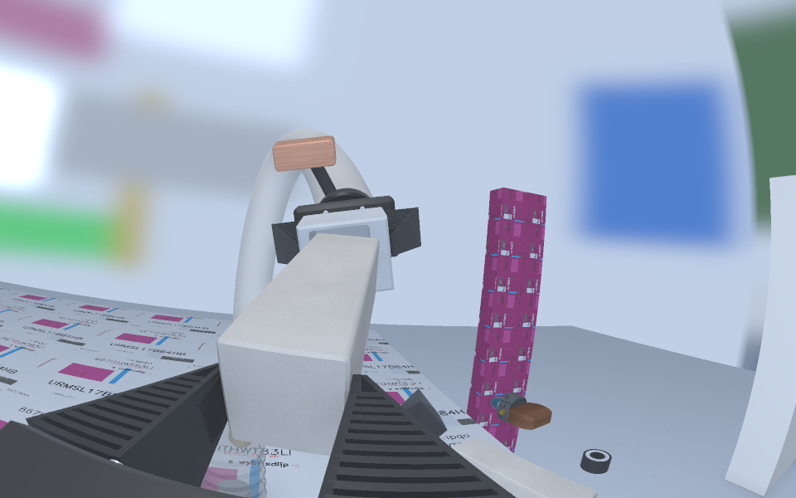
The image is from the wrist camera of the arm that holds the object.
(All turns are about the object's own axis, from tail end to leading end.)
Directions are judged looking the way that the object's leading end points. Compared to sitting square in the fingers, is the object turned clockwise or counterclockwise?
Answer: clockwise

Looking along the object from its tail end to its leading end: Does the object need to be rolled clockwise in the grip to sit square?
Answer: no
